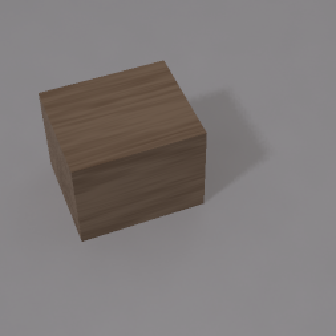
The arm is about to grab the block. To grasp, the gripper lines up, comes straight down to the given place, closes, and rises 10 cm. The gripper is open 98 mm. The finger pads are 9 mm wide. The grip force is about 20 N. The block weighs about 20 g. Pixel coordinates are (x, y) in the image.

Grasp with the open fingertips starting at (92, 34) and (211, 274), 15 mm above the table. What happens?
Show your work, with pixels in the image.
Way in: clear.
The fingers overlap it by 14 mm from their tips.
Width at the pads: 30 mm
Once gripped, the pads press on it head-on.
Weight: about 20 g
Center of mass: (123, 149), 6 mm horizontally from the middle of where it's gripped
The pads can hold that.
Answer: It's held firmly, and lifts cleanly.
